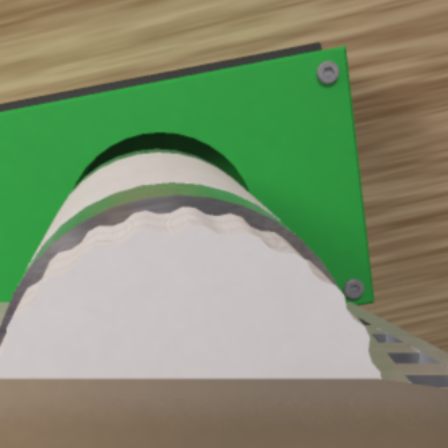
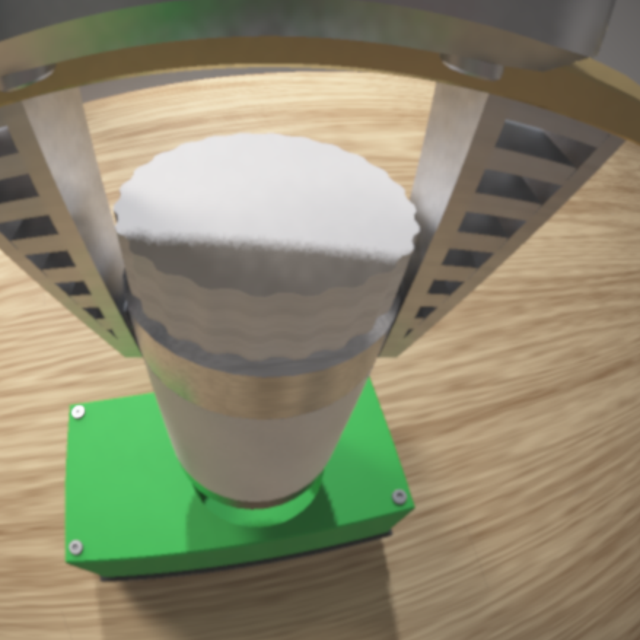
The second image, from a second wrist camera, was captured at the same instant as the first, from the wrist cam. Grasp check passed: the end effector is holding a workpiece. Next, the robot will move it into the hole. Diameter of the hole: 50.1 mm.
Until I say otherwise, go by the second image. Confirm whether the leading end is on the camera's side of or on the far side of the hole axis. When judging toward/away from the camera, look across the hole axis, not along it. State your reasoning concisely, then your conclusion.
Leading end at [252, 435], hole at [256, 460]
Gap along the axis ≈ 24.0 mm
Pushed straight in, it lands at [255, 463]
Its miss has a component of 3.4 px towards the camera
Scale that way ≈ 2.53 px/mm
Offset = 3.4 / 2.53 = 1.3 mm
Answer: Camera's side

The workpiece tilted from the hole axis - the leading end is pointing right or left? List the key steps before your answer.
Leading end at [252, 435]
50 mm back along its center line: [258, 332]
If it were straight, that would be at [244, 332]
The difference has a component of 13.9 px right
At about 4.79 px/mm, that's 13.9 / 4.79 = 2.9 mm
Its rear end leans asin(2.9 / 50) = 3° that way, so its leading end points left
Answer: Left
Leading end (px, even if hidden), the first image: [157, 256]
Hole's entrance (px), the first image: [161, 229]
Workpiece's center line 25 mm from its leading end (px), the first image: [162, 285]
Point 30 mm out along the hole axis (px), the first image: [159, 256]
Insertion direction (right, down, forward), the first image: [0.00, -0.27, 0.96]
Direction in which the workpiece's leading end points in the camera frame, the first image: [-0.06, -0.27, 0.96]
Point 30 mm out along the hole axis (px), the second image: [253, 423]
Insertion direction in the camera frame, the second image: [0.00, 0.57, 0.82]
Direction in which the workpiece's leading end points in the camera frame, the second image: [-0.06, 0.57, 0.82]
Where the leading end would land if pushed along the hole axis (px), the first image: [159, 234]

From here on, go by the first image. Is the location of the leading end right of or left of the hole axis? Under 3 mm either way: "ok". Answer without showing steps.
ok
